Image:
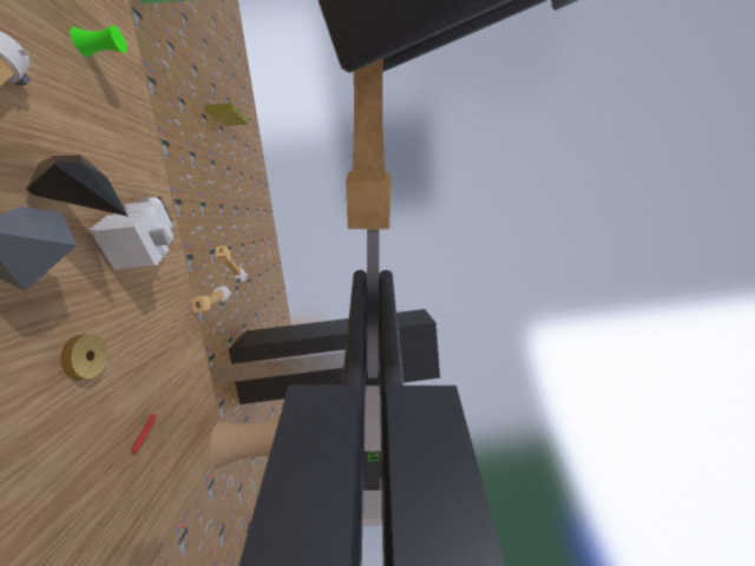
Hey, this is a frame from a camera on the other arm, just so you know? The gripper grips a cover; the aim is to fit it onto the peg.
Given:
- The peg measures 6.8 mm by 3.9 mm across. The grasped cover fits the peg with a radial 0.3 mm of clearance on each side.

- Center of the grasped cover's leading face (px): (368, 221)
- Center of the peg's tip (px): (373, 228)
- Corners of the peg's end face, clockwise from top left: (367, 225), (379, 225), (379, 232), (366, 232)
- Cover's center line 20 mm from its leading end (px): (368, 153)
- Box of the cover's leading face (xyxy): [347, 214, 390, 229]
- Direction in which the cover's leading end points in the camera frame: [-0.01, 0.88, 0.48]
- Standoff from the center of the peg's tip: 2.6 mm
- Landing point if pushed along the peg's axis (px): (368, 229)
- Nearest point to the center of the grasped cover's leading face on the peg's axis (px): (373, 220)
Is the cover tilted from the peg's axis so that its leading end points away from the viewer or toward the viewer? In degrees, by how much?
0 deg
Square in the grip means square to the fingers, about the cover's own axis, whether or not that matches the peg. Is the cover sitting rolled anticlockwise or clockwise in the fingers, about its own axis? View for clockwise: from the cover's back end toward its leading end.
Anticlockwise
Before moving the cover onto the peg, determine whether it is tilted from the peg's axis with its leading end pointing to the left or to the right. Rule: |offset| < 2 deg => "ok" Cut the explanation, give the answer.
ok
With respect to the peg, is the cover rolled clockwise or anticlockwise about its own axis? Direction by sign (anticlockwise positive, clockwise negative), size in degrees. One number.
0
